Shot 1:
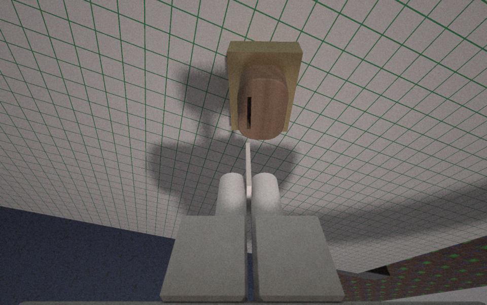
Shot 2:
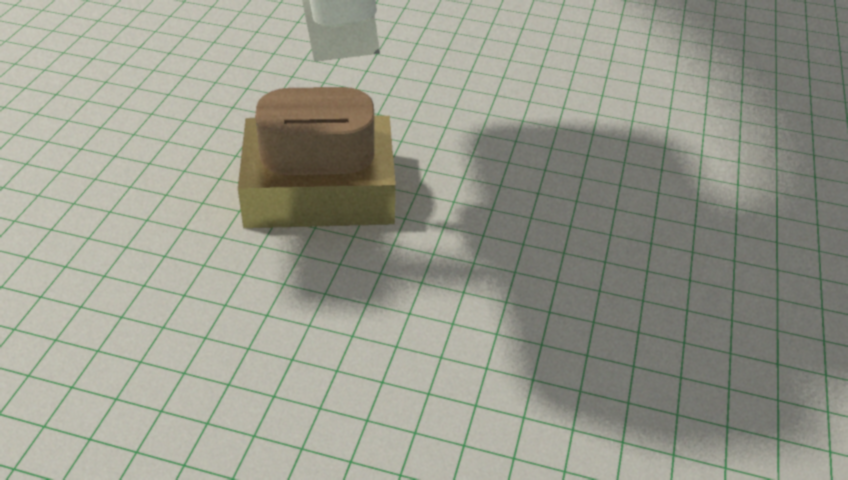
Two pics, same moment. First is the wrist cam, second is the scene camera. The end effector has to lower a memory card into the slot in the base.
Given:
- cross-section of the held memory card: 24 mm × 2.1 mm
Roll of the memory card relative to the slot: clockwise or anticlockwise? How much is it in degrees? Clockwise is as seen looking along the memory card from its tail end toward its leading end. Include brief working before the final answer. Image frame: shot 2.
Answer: Across its leading end, its midline runs from (314, 60) to (380, 52)
Matched to the slot, that would run from (314, 60) to (380, 52)
So it's rolled about 0°
Answer: 0 deg

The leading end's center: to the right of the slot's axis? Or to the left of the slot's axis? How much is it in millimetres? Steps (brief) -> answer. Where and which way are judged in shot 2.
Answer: Leading end at (347, 56), slot at (316, 121)
Gap along the axis ≈ 27.9 mm
Pushed straight in, it lands at (348, 119)
Its miss has a component of 32.5 px to the right
Scale that way ≈ 2.63 px/mm
Offset = 32.5 / 2.63 = 12.4 mm
Answer: right, 12.4 mm

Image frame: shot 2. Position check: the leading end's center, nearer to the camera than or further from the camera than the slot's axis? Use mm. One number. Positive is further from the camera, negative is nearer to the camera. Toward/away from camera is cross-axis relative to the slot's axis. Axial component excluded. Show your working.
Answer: Shot 2: leading end at (347, 56), slot at (316, 121)
Shot 1: leading end at (247, 159), slot at (248, 114)
Let g be the gap along the axis, d the offset away from shot 2's camera, and s the offset to the right in shot 2
s ≈ 12.4 mm
In shot 2 it looks 22.6 mm out along the axis: 0.81 g + 0.59 d - 0.01 s = 22.6
In shot 1 it looks 1.1 mm across the axis (right is positive): 1.0 d + 0.07 s = 1.1
Solving: g = 27.9 mm, d = 0.2 mm
Answer: 0.2

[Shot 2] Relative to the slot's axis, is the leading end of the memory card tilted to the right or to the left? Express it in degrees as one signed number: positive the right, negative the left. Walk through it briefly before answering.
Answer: Leading end at (347, 56)
10 mm back along its center line: (342, 31)
If it were straight, that would be at (346, 32)
The difference has a component of 3.5 px to the left
At about 2.84 px/mm, that's 3.5 / 2.84 = 1.2 mm
Its tail end leans asin(1.2 / 10) = 7° that way, so its leading end points to the right
Answer: 7

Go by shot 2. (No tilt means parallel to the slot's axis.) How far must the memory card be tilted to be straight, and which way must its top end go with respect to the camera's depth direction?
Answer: 4 degrees, top end toward the camera

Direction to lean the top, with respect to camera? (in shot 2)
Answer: Toward the camera.
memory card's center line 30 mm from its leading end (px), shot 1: (248, 200)
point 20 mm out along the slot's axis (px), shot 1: (247, 134)
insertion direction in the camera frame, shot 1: [0.06, -0.71, 0.70]
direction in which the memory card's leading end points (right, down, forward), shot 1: [0.00, -0.62, 0.79]
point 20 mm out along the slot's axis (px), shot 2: (313, 76)
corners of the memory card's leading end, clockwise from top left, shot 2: (314, 59), (380, 51), (380, 54), (314, 62)
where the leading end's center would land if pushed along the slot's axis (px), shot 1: (249, 129)
